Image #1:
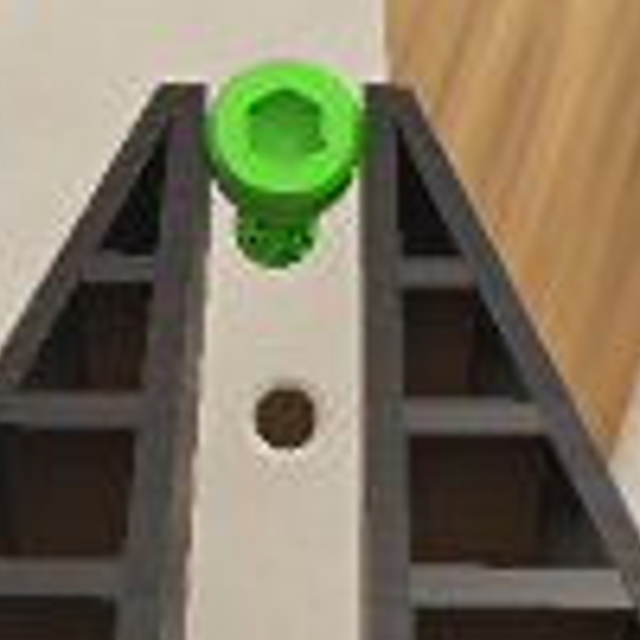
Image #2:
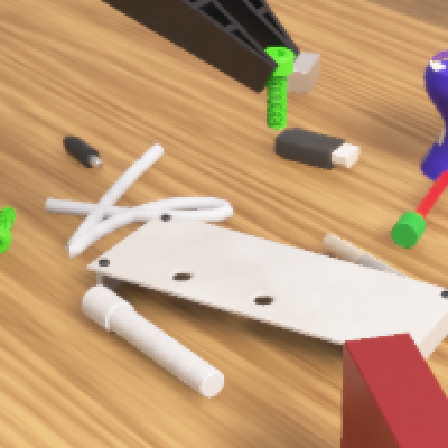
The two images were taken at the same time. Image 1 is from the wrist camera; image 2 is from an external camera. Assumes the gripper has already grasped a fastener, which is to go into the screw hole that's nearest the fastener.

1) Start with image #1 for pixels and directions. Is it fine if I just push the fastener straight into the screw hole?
Not yet. Tilt the fastener's tail end 2° to the left and 3° toward the bottom of the picture, pivoting on its tip. Shift the fastener 7.8 mm toward the bottom of the picture. Then slide it straight in.
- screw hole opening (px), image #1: (285, 417)
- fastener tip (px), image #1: (276, 229)
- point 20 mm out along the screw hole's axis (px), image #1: (283, 398)
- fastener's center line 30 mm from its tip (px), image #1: (285, 127)
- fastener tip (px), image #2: (276, 125)
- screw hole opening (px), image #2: (263, 298)
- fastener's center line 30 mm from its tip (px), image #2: (277, 53)
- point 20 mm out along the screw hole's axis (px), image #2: (262, 257)
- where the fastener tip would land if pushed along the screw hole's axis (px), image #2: (278, 303)
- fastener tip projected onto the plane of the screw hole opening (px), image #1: (287, 359)
